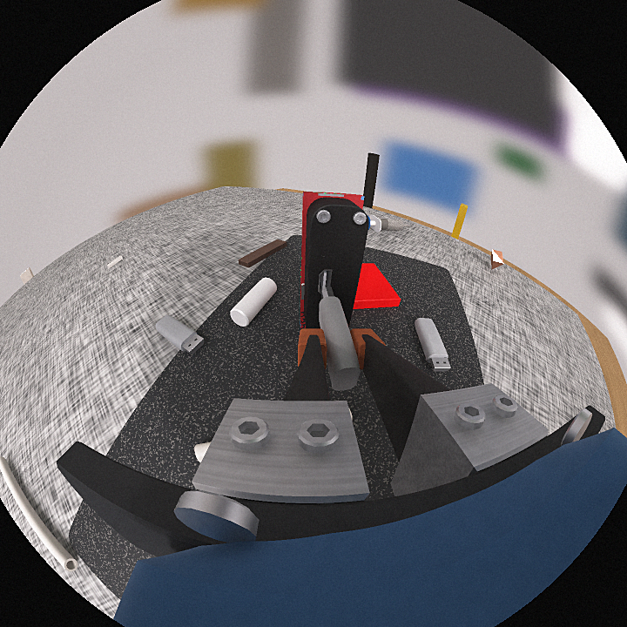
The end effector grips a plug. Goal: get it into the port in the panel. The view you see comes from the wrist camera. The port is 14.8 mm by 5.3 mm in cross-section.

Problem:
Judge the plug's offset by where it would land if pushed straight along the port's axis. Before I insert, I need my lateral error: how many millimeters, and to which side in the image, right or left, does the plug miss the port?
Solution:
2 mm, left
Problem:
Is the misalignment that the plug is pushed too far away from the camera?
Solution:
Yes
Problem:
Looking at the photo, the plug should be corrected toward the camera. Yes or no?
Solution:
Yes
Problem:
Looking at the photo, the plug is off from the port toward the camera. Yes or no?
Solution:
No
